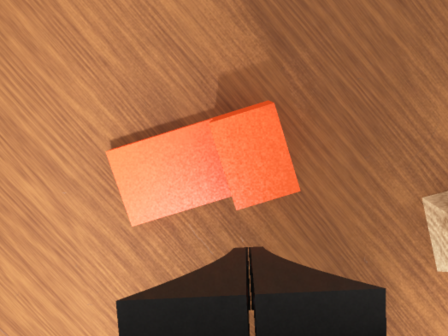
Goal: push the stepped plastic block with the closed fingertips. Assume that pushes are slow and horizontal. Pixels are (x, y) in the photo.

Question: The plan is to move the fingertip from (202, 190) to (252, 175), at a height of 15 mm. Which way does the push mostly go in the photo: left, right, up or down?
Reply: right

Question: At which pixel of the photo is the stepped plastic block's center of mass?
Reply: (226, 158)

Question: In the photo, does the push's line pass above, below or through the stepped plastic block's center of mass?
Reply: Below it

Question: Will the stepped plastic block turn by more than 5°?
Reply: Yes
